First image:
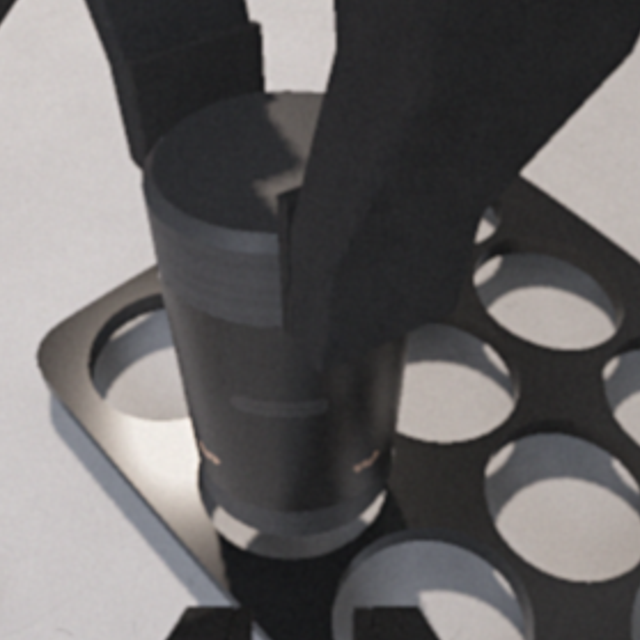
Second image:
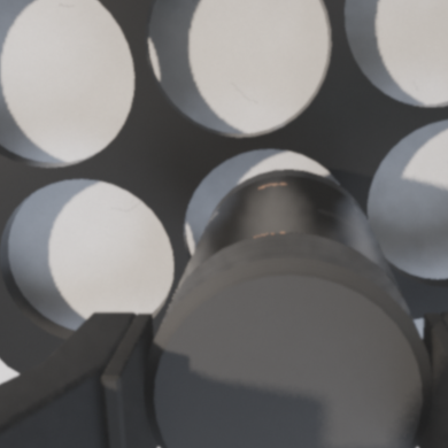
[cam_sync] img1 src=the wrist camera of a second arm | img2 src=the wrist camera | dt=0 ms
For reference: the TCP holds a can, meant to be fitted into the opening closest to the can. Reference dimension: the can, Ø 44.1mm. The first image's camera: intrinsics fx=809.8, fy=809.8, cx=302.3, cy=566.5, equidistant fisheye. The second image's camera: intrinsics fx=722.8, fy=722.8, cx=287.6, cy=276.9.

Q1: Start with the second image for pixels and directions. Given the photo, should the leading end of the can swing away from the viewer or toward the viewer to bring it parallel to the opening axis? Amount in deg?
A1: toward, 1 degree

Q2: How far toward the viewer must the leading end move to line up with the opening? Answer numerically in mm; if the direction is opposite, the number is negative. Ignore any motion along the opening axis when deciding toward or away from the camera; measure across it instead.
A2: 1.7

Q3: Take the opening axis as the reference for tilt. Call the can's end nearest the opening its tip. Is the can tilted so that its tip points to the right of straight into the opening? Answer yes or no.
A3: yes

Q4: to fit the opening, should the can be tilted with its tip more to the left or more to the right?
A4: left
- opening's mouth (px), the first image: (291, 471)
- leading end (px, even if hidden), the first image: (296, 457)
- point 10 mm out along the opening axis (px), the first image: (290, 450)
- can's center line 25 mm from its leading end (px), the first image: (293, 388)
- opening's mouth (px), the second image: (270, 235)
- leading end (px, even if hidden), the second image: (288, 252)
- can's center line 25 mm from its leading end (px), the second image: (288, 282)
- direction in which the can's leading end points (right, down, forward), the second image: [0.00, -0.30, 0.95]
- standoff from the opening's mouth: 13.5 mm
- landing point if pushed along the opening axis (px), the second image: (285, 239)
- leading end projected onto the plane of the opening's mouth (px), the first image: (296, 486)

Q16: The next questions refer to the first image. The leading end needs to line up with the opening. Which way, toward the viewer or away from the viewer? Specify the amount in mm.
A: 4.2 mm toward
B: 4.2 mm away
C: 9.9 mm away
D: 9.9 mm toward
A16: B
